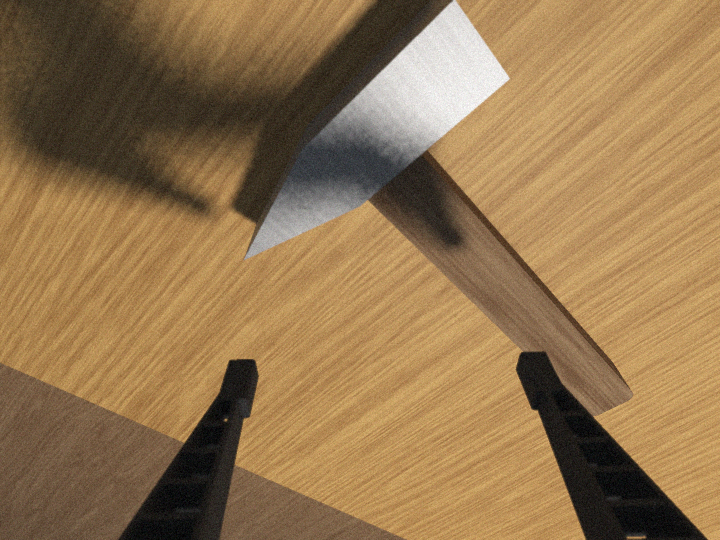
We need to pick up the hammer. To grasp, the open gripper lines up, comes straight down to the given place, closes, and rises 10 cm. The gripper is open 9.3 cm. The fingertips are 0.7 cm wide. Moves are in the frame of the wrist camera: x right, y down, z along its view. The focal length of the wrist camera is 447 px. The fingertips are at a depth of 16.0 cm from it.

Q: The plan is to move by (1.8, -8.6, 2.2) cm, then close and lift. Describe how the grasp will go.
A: A finger hits the hammer on the way in.

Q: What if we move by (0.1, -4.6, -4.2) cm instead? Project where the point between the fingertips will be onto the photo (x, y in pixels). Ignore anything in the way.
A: (400, 222)

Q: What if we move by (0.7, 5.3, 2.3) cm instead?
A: (401, 483)

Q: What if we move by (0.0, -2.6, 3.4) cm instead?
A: (382, 287)
